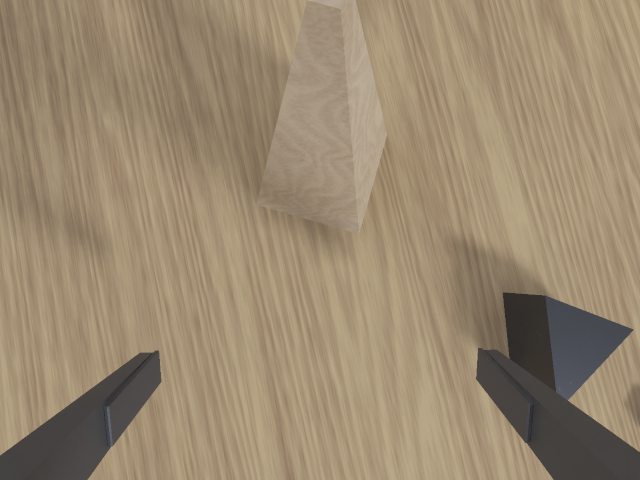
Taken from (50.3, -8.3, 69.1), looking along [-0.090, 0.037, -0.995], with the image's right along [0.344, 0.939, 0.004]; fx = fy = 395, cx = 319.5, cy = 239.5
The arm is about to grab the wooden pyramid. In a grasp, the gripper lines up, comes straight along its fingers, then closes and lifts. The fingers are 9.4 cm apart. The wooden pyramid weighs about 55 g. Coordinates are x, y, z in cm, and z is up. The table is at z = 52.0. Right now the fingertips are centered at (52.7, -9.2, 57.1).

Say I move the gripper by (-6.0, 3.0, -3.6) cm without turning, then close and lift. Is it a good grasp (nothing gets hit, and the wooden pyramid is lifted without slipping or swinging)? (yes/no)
yes

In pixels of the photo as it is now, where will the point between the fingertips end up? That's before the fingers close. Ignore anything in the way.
(337, 176)

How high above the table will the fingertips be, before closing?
1.5 cm

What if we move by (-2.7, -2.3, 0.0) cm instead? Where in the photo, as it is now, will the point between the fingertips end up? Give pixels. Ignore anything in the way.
(215, 305)

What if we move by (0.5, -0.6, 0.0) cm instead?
(305, 388)

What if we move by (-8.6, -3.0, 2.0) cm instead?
(101, 109)

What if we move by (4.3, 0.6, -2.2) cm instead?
(378, 464)
